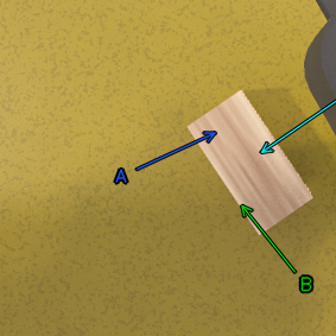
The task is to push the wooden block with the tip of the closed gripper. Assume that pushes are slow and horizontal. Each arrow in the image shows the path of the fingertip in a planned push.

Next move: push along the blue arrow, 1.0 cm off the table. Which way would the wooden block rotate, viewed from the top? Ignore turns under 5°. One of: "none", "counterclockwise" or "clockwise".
clockwise
